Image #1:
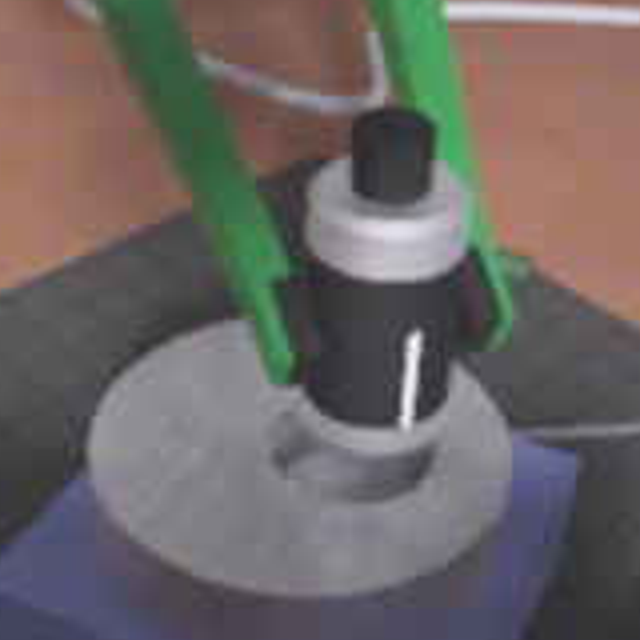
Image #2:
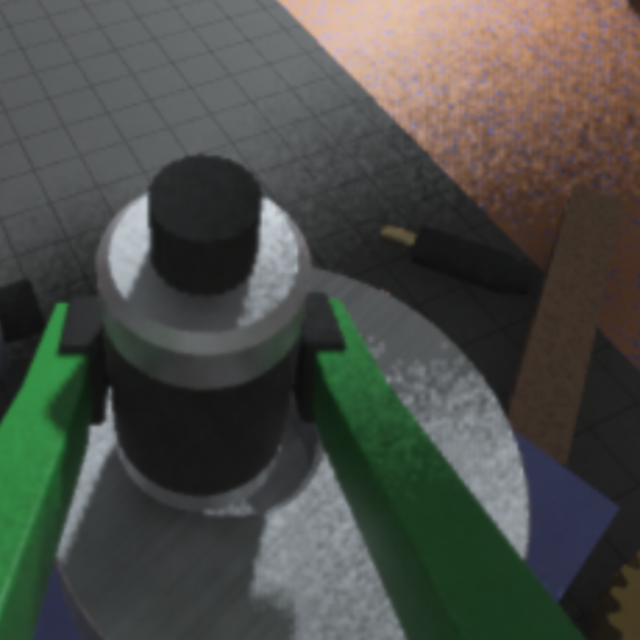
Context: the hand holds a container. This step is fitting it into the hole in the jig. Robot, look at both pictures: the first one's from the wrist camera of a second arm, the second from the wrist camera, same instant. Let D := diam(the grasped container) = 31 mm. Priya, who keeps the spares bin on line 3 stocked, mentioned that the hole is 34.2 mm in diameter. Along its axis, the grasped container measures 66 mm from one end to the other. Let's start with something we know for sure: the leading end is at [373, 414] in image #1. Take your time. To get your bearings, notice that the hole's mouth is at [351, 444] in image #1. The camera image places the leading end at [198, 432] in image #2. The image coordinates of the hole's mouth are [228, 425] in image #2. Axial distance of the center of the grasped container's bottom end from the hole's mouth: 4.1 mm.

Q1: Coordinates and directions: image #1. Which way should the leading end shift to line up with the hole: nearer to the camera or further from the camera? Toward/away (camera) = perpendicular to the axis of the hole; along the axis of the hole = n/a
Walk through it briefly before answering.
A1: Image #1: leading end at [373, 414], hole at [351, 444]
Image #2: leading end at [198, 432], hole at [228, 425]
Let g be the gap along the axis, d the offset away from image #1's camera, and s the offset to the right in image #1
s ≈ 4.0 mm
In image #1 it looks 6.7 mm out along the axis: 0.75 g + 0.66 d - 0.01 s = 6.7
In image #2 it looks -1.7 mm out along the axis: 0.48 g - 0.84 d + 0.26 s = -1.7
Solving: g = 4.1 mm, d = 5.6 mm
=> nearer

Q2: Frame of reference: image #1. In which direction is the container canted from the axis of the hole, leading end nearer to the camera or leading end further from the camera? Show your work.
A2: If it were straight, the container would be seen about 50° from end-on
It's seen about 52° from end-on
Its tail end leans 52 - 50 = 2° further from the camera, so its leading end points nearer to the camera
=> nearer
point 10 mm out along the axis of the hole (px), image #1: [354, 408]
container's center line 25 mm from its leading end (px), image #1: [380, 317]
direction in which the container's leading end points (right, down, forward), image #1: [-0.04, 0.74, 0.67]
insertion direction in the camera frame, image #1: [-0.05, 0.72, 0.69]
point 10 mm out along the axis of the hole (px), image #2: [230, 398]
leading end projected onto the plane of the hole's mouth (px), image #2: [198, 442]
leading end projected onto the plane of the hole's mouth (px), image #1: [371, 429]

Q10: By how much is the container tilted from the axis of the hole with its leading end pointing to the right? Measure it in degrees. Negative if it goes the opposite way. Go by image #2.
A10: 0

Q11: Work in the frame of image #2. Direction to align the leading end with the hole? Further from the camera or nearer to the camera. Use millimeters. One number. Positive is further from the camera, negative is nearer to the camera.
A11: 4.0

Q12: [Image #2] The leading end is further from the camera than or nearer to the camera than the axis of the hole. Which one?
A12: nearer
